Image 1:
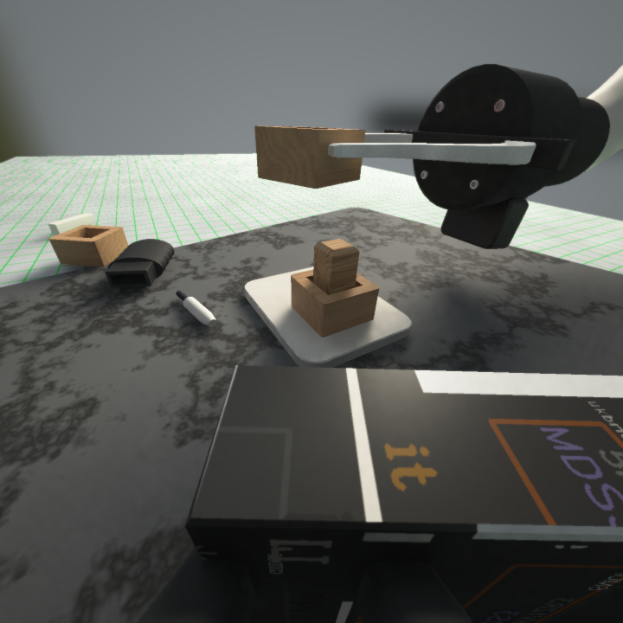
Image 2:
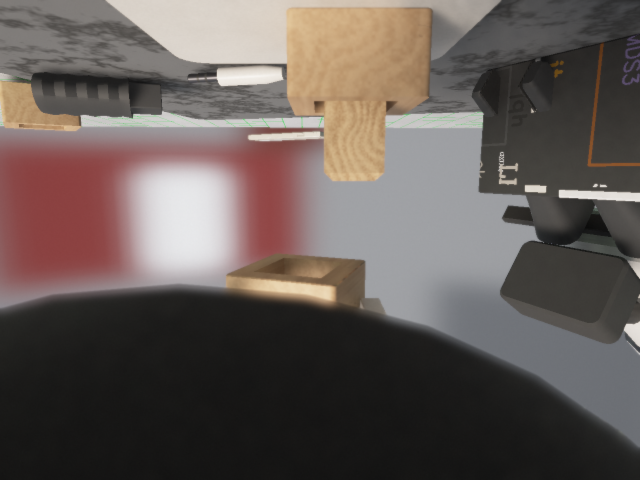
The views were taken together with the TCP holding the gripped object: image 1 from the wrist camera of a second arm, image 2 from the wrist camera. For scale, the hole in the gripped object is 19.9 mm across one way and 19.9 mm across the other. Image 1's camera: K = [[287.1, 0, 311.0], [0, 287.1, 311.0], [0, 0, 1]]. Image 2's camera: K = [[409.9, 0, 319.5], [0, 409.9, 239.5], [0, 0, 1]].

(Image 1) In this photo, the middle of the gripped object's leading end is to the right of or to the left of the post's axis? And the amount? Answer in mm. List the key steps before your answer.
Leading end at (309, 178), post at (337, 244)
Gap along the axis ≈ 25.1 mm
Pushed straight on, it lands at (308, 236)
Its miss has a component of 29.1 px left
Scale that way ≈ 2.18 px/mm
Offset = 29.1 / 2.18 = 13.3 mm
Final answer: 13.3 mm left
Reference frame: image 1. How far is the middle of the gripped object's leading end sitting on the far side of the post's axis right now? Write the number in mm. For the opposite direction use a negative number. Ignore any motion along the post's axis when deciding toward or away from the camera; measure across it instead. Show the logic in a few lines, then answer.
Image 1: leading end at (309, 178), post at (337, 244)
Image 2: leading end at (300, 266), post at (352, 180)
Let g be the gap along the axis, d the offset away from image 1's camera, and s the offset to the right in image 1
s ≈ -13.4 mm
In image 1 it looks 26.1 mm out along the axis: 0.94 g + 0.34 d + 0.02 s = 26.1
In image 2 it looks -14.6 mm across the axis (right is positive): -0.79 d + 0.62 s = -14.6
Solving: g = 25.2 mm, d = 8.0 mm
Final answer: 8.0
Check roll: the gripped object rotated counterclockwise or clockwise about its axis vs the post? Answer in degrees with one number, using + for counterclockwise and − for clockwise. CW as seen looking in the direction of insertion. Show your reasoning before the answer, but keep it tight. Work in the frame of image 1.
Across its leading end, its midline runs from (282, 174) to (340, 184)
Matched to the post, that would run from (292, 173) to (330, 185)
So it's rolled about 20° counterclockwise
Final answer: 20
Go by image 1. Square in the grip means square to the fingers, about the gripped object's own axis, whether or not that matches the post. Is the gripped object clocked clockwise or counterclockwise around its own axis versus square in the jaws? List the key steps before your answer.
Across its leading end, its midline runs from (282, 174) to (340, 184)
Square in the fingers, that would run from (292, 173) to (330, 185)
So it's rolled about 20° counterclockwise
Final answer: Counterclockwise
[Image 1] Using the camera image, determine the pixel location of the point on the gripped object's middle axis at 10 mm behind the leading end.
(310, 151)
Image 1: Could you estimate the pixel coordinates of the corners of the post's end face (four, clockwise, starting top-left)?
(320, 242), (339, 238), (353, 246), (333, 250)
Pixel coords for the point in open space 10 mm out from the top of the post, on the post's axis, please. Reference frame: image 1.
(338, 221)
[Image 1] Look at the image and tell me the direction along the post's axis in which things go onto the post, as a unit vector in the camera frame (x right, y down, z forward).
[-0.03, 0.83, 0.55]
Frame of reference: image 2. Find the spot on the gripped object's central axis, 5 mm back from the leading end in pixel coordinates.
(300, 283)
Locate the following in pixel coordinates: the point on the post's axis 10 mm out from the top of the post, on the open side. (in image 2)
(351, 217)
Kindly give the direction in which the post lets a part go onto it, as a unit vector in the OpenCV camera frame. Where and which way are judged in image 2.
[0.00, -0.99, -0.17]
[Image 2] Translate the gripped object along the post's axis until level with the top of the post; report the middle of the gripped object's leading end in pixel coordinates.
(299, 179)
